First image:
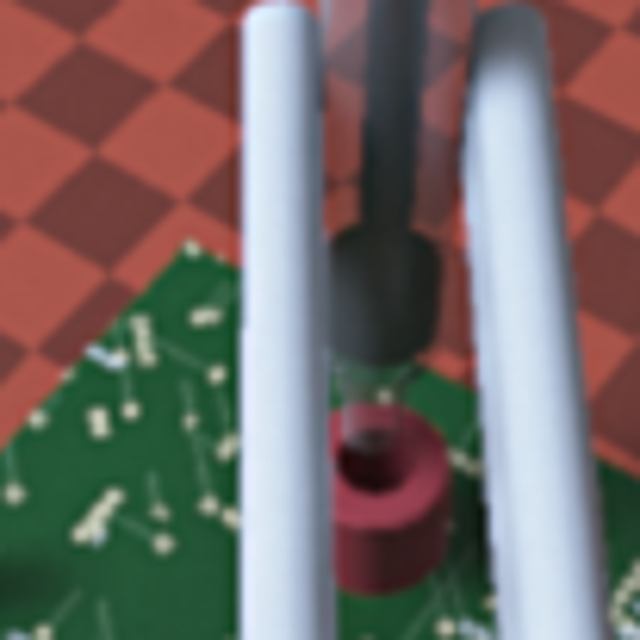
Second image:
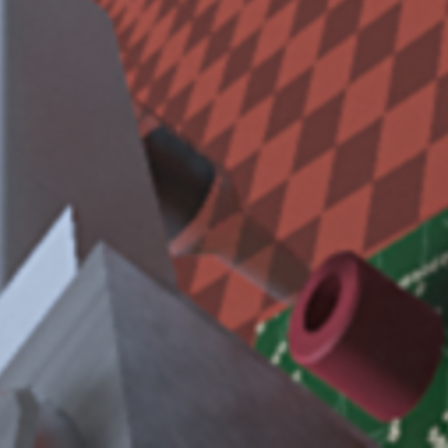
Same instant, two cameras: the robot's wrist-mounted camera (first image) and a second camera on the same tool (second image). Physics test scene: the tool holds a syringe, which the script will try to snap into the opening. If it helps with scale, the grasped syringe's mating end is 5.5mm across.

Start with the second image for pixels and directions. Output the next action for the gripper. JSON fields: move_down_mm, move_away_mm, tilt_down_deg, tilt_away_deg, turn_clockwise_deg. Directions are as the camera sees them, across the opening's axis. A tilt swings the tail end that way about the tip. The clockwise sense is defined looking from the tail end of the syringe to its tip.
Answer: {"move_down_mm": 0.1, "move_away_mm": -1.4, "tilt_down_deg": 2, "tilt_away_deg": 0, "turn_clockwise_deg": 0}
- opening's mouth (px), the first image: (375, 461)
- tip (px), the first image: (371, 428)
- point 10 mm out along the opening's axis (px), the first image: (376, 384)
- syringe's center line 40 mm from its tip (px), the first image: (395, 65)
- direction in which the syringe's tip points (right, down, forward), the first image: [0.00, 0.66, 0.75]
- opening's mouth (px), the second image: (322, 303)
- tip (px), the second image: (297, 284)
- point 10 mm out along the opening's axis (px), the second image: (239, 244)
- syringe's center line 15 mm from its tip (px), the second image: (177, 192)
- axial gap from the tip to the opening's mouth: 0.002 m
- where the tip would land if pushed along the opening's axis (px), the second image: (316, 298)
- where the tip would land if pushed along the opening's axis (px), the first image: (370, 446)
